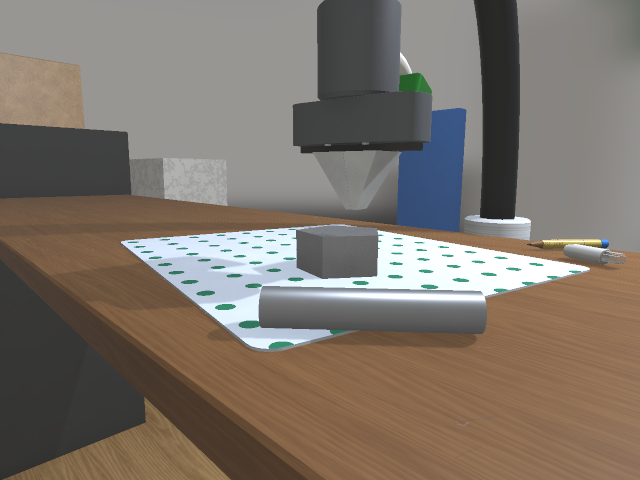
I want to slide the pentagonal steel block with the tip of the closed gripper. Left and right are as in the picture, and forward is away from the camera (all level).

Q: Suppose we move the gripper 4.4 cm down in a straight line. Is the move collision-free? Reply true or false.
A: false
